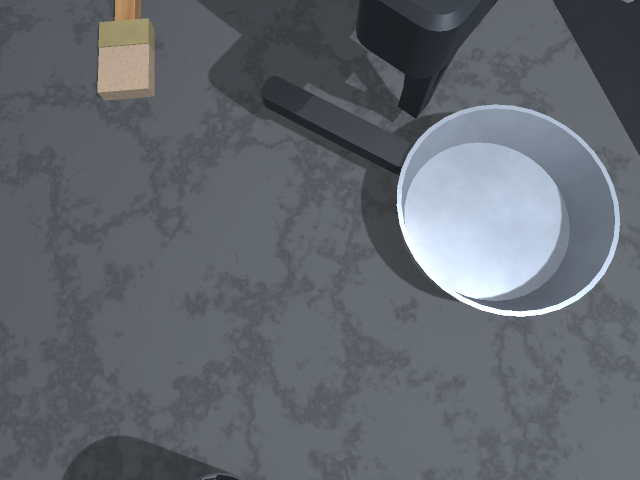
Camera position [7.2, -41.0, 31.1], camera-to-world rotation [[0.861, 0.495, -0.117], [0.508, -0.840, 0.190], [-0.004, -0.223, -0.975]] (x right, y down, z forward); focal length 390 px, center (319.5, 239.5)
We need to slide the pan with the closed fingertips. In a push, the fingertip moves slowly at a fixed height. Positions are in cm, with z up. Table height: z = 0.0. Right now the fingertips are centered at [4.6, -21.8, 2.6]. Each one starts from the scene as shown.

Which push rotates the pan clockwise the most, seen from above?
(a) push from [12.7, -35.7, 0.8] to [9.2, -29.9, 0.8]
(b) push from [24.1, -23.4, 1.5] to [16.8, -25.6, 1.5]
(a)
